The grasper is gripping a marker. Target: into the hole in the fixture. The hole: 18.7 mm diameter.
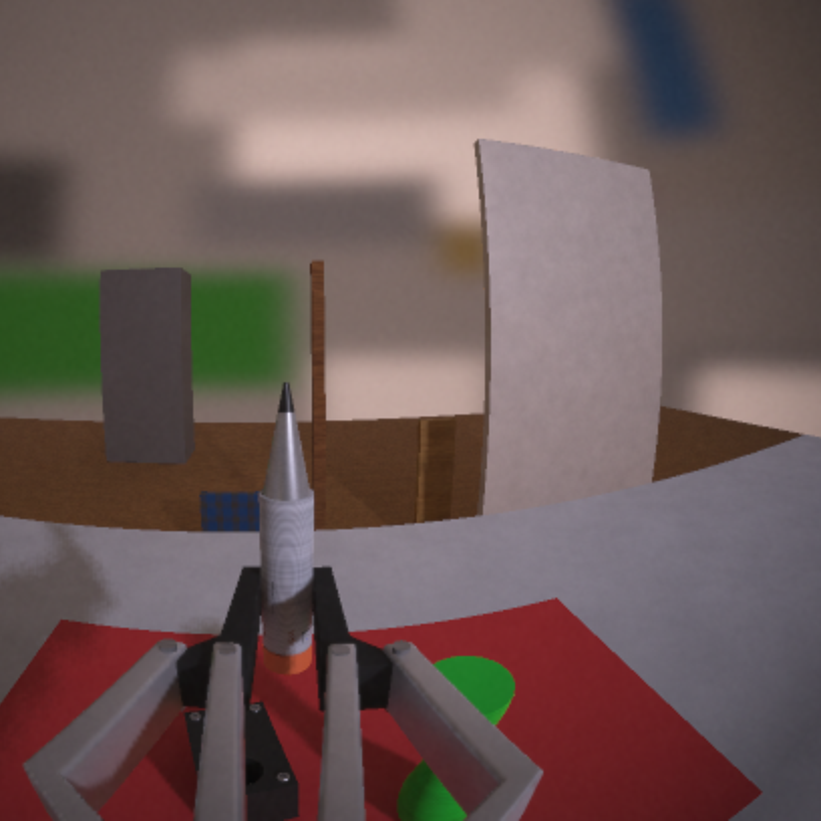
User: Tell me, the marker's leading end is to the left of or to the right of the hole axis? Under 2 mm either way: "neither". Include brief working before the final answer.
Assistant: Leading end at (287, 662), hole at (242, 770)
Gap along the axis ≈ 76.6 mm
Pushed straight in, it lands at (290, 775)
Its miss has a component of 47.9 px right
Scale that way ≈ 2.21 px/mm
Offset = 47.9 / 2.21 = 21.7 mm
So: Right

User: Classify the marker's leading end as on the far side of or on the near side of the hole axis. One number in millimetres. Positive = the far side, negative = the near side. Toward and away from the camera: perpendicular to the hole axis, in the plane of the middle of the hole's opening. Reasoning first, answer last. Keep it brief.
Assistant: Leading end at (287, 662), hole at (242, 770)
Gap along the axis ≈ 76.6 mm
Pushed straight in, it lands at (290, 775)
Its miss has a component of 7.4 px to the near side
Scale that way ≈ 1.55 px/mm
Offset = 7.4 / 1.55 = 4.8 mm
So: -4.8

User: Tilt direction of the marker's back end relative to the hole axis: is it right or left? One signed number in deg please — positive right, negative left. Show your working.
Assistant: Leading end at (287, 662)
50 mm back along its center line: (286, 548)
If it were straight, that would be at (284, 549)
The difference has a component of 2.1 px right
At about 3.01 px/mm, that's 2.1 / 3.01 = 0.7 mm
Its back end leans asin(0.7 / 50) = 1° that way, so its leading end points left
So: 1

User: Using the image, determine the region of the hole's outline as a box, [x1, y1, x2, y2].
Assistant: [221, 756, 262, 784]

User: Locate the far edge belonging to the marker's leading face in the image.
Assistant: (285, 650)

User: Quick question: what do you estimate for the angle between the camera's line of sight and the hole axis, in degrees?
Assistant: 37

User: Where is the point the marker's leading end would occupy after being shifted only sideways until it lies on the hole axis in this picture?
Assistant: (229, 656)
